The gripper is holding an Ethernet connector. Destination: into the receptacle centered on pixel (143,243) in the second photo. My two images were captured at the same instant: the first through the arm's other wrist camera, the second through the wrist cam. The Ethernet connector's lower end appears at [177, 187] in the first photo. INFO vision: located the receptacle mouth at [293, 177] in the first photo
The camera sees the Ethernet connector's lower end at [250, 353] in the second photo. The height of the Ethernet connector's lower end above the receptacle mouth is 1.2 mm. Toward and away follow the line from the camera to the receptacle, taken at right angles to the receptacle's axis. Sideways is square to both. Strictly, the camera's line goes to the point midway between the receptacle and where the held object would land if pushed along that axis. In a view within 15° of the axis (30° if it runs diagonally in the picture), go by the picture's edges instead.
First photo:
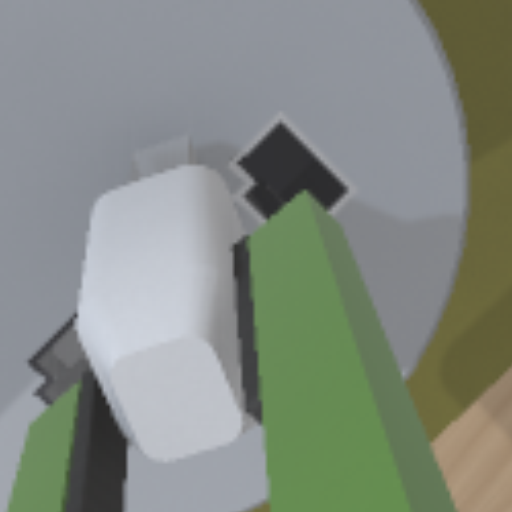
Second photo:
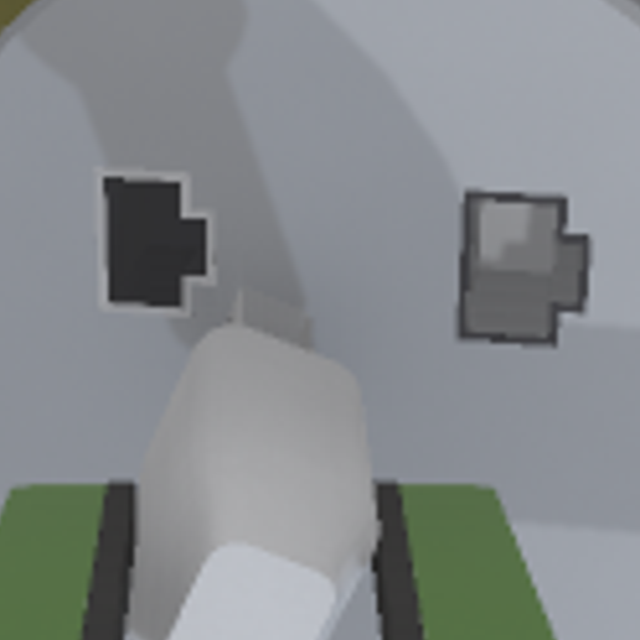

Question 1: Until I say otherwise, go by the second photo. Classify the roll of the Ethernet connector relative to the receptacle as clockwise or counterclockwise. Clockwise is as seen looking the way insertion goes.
Clockwise
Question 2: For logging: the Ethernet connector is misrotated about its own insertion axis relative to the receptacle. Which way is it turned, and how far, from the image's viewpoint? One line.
clockwise 24 degrees
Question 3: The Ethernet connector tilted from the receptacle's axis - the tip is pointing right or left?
Left
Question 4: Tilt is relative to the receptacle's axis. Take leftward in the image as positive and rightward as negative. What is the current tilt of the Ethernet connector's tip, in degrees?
10°
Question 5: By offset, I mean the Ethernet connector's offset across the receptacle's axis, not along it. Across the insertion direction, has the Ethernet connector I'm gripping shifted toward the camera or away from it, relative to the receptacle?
It has shifted away from the camera.
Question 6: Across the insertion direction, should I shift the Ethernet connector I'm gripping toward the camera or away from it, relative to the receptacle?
I should shift it toward the camera.
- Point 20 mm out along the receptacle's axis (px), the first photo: [337, 233]
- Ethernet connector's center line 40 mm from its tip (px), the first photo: [176, 384]
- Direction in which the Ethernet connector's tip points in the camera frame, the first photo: [0.00, -0.38, 0.92]
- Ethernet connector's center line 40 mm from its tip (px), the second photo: [249, 604]
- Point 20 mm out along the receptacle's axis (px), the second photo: [79, 333]
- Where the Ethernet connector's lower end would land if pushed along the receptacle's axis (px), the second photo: [253, 347]
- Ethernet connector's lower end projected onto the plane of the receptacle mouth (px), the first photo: [176, 184]
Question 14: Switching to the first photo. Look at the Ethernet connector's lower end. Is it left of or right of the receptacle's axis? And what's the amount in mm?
Left, 13.6 mm
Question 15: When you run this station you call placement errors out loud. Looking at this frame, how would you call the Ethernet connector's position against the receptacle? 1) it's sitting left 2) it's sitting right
1
